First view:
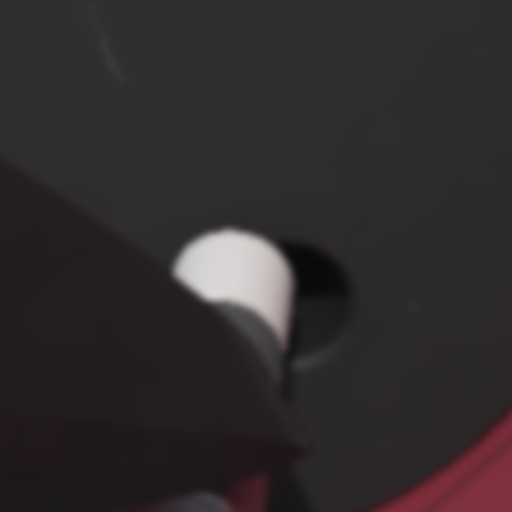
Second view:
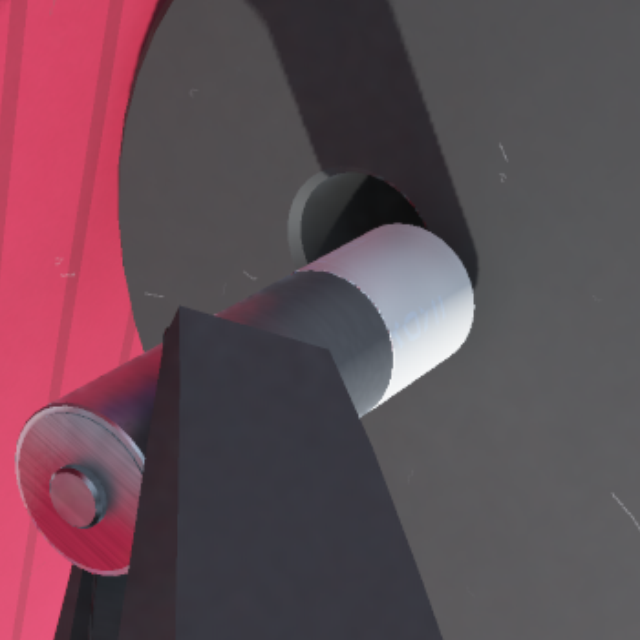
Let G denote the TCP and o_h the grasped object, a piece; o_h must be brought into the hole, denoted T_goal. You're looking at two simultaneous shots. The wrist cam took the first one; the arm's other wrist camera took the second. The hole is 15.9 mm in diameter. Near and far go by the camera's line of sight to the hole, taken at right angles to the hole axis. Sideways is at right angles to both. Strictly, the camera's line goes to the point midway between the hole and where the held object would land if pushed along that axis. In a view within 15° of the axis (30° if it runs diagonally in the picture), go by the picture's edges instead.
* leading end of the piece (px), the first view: (232, 285)
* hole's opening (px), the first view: (285, 306)
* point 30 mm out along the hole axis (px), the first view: (291, 433)
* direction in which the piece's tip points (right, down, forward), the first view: [0.11, -0.54, 0.83]
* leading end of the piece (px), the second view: (409, 294)
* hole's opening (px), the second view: (360, 251)
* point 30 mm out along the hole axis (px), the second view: (171, 373)
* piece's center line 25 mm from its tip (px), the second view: (266, 381)
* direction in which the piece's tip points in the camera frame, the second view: [0.59, -0.37, 0.72]
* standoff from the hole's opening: 3 mm
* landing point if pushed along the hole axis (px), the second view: (426, 282)
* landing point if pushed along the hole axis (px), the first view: (233, 274)
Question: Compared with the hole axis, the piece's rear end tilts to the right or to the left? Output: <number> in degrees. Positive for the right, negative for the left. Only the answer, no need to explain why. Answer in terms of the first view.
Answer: -5
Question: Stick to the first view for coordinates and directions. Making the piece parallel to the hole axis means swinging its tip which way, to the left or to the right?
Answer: left
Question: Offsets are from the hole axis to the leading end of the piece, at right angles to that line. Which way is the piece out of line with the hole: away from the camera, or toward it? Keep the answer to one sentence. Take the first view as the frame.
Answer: It is out of line toward the camera.
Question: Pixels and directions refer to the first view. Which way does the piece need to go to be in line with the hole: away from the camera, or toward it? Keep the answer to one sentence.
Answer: It needs to go away from the camera.
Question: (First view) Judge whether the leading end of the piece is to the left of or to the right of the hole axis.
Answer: left
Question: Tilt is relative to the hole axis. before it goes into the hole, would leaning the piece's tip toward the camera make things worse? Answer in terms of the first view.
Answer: yes
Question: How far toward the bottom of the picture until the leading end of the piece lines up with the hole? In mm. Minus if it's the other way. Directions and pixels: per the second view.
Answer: -6
